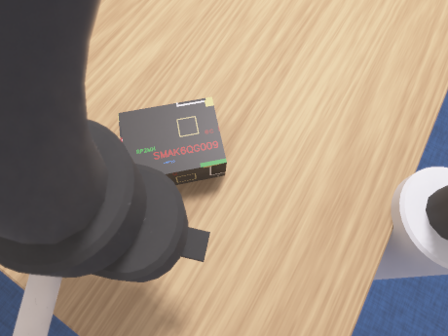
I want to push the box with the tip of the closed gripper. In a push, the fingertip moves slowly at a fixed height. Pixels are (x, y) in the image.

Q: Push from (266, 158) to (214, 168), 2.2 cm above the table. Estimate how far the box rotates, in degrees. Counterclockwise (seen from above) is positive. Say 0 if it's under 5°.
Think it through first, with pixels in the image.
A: In the image, it goes mostly left.
The center of mass is at (172, 145).
The push's line passes below the center of mass.
Pushing left, below the center of mass, turns it clockwise.
Answer: -11
